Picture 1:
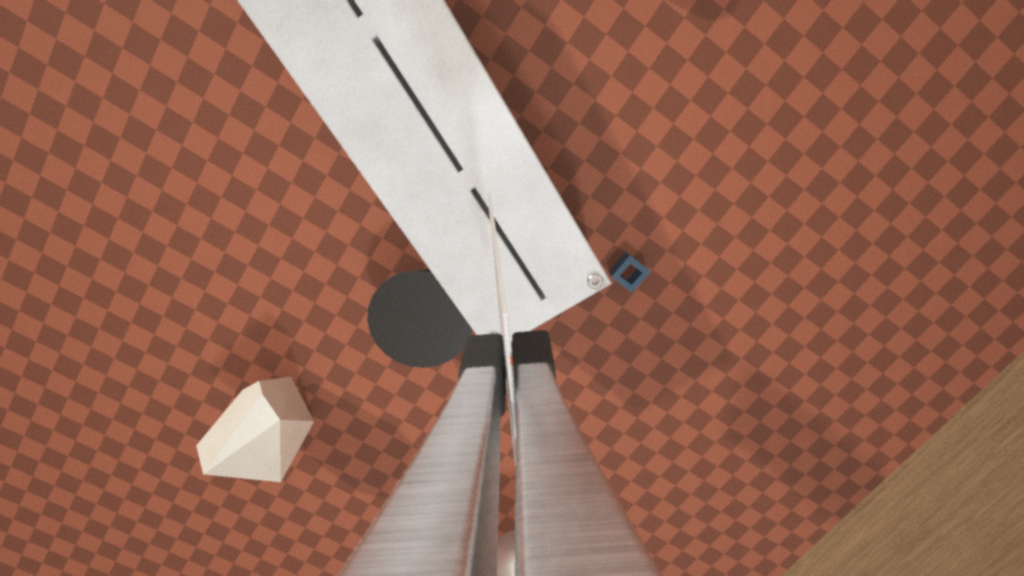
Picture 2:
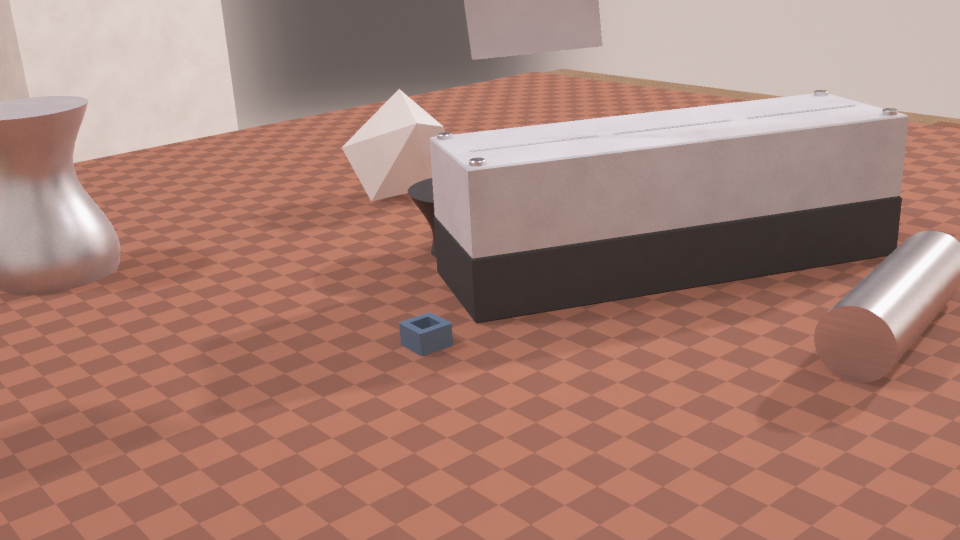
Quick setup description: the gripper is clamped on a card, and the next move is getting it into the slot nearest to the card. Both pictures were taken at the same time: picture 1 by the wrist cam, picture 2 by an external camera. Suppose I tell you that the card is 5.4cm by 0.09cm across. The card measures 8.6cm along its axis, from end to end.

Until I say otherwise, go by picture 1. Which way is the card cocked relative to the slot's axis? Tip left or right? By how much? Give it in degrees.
left, 3°

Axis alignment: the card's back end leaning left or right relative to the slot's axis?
right

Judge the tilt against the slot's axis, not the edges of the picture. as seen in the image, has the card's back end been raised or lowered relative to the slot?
it's been lowered.

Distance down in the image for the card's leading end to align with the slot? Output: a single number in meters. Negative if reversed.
+0.0007

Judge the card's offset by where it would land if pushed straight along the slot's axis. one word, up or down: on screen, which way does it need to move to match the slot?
down

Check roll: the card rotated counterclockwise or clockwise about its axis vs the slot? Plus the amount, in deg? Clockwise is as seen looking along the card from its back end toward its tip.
clockwise, 28°

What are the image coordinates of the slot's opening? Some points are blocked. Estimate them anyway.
(510, 246)

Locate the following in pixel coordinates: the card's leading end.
(496, 271)

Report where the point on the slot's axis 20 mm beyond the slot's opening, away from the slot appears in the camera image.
(511, 260)

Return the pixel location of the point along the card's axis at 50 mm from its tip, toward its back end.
(505, 345)

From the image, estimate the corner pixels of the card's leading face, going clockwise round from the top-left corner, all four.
(488, 198), (490, 198), (503, 336), (501, 337)

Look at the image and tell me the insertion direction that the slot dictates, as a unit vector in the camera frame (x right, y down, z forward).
[-0.03, -0.33, 0.94]

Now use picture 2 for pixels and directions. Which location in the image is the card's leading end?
(536, 53)

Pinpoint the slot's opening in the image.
(534, 143)

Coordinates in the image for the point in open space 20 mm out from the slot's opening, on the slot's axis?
(533, 95)

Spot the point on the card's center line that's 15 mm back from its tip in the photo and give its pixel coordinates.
(532, 15)

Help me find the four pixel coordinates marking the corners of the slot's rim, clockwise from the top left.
(470, 150), (595, 135), (597, 136), (471, 151)

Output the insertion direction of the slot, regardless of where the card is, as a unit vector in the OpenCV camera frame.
[0.05, 0.94, 0.35]

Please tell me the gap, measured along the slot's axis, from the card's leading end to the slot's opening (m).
0.0363 m

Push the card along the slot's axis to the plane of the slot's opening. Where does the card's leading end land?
(539, 140)

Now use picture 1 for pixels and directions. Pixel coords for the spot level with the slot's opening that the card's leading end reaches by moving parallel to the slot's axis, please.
(496, 245)

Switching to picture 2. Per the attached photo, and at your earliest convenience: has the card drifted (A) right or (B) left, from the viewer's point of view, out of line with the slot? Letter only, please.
A

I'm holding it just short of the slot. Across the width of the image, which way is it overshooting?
To the right.

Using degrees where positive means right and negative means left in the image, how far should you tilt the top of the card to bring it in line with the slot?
5°
